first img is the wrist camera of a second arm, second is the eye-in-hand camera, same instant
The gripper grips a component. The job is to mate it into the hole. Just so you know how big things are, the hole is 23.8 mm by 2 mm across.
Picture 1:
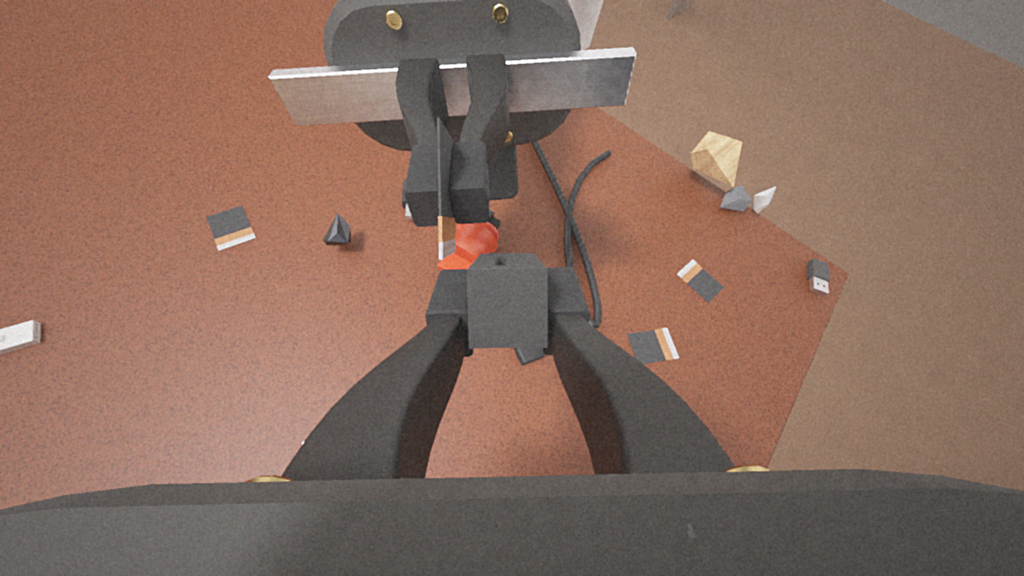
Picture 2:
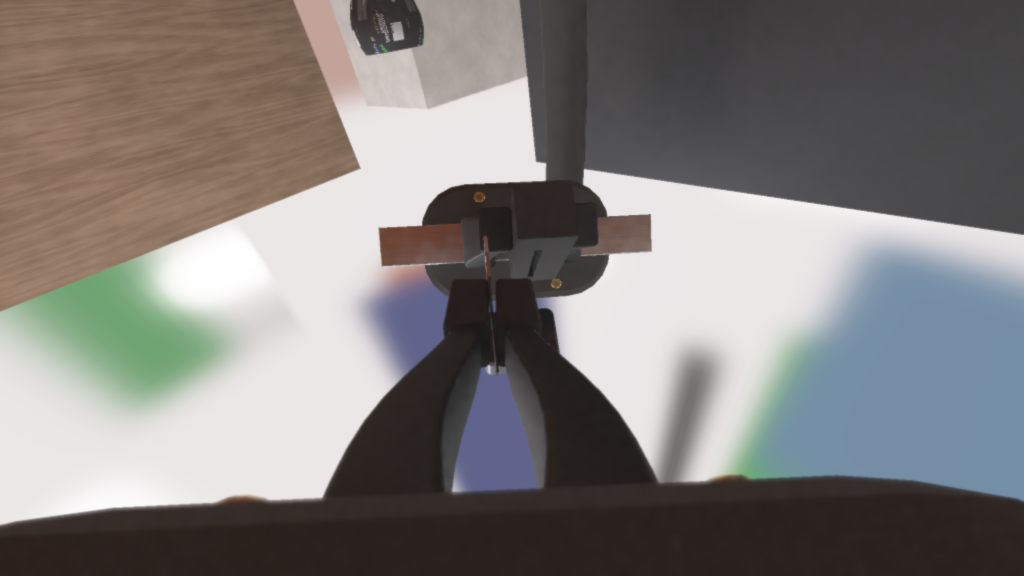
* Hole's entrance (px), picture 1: (501, 259)
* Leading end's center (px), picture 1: (448, 255)
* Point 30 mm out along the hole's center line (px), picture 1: (498, 123)
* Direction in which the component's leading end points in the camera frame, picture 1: [-0.01, 0.98, 0.17]
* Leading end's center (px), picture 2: (486, 253)
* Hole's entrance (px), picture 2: (534, 265)
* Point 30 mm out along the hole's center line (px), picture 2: (544, 366)
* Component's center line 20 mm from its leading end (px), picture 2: (493, 327)
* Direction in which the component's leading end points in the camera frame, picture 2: [-0.10, -0.96, 0.27]
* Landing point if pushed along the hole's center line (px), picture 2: (486, 252)
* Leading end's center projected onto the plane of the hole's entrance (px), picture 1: (448, 256)

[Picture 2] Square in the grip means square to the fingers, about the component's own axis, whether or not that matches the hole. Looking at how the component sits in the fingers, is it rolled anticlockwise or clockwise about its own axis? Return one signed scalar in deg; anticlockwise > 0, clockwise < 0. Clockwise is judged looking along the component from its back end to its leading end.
0

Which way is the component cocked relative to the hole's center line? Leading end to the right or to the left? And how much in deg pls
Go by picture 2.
2° left

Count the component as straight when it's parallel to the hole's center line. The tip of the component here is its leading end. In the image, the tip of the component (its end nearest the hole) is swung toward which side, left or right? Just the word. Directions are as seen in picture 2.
left

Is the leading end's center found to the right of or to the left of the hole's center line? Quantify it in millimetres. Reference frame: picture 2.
13 mm left

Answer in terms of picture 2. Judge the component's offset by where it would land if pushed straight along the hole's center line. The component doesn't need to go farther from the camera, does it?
Yes, it does.

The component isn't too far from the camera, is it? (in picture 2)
No, it isn't.

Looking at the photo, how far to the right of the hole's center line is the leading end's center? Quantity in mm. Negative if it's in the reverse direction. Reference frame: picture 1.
-13
